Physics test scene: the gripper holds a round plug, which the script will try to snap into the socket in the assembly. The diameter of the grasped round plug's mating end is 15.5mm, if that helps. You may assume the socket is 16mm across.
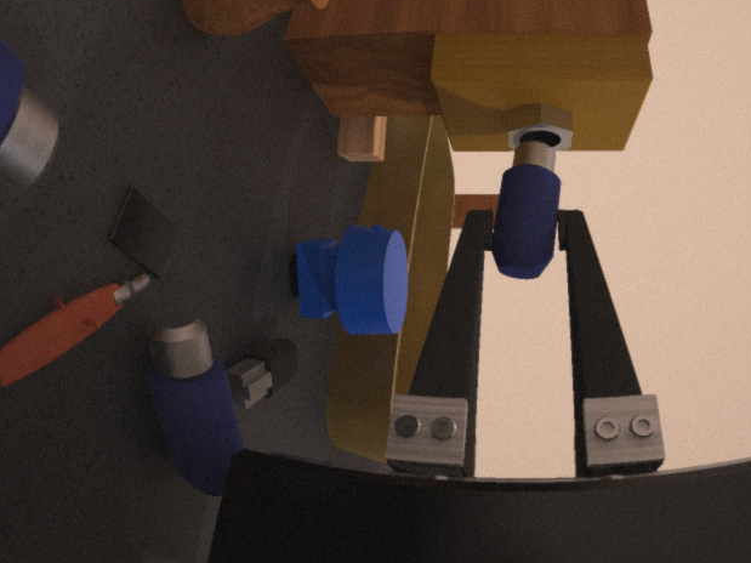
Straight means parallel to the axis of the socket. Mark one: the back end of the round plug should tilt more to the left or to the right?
right
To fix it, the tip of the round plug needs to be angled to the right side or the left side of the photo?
It needs to be angled to the left side.
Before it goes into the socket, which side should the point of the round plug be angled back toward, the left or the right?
It should be angled back toward the left.
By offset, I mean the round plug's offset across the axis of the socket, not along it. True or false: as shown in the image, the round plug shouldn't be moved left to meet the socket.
True
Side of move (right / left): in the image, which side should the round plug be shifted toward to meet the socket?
Right
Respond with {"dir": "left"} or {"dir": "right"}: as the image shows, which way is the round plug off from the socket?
{"dir": "left"}
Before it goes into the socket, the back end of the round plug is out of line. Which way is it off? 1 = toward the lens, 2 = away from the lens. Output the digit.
1
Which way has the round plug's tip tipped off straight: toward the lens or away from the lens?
Away from the lens, by 7.3°.
